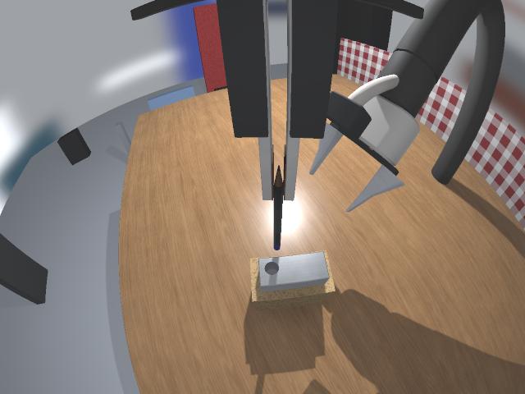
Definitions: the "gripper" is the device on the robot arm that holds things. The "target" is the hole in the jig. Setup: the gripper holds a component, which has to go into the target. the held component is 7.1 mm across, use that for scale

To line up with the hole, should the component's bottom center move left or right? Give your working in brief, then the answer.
Bottom at (276, 247), hole at (271, 268)
Gap along the axis ≈ 0.2 mm
Pushed straight in, it lands at (276, 247)
Its miss has a component of 4.8 px right
Scale that way ≈ 0.97 px/mm
Offset = 4.8 / 0.97 = 4.9 mm
Answer: Left
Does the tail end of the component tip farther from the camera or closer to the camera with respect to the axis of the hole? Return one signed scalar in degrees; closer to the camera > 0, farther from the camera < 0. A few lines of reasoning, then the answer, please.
If it were straight, the component would be seen about 26° from end-on
It's seen about 26° from end-on
Its tail end leans 26 - 26 = 0°
Answer: 0
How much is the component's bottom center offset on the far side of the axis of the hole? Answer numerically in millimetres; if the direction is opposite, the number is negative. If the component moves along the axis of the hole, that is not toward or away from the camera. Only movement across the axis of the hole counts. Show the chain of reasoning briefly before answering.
Bottom at (276, 247), hole at (271, 268)
Gap along the axis ≈ 0.2 mm
Pushed straight in, it lands at (276, 247)
Its miss has a component of 20.3 px farther from the camera
Scale that way ≈ 0.88 px/mm
Offset = 20.3 / 0.88 = 23.1 mm
Answer: 23.1
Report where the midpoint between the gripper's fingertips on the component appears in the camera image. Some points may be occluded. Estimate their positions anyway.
(278, 190)
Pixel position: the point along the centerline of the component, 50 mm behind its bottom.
(277, 222)
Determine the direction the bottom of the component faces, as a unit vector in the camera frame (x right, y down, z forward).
[0.05, 0.64, 0.76]
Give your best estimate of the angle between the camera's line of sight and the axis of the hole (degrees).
20°
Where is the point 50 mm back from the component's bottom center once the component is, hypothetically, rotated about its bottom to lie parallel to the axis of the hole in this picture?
(277, 222)
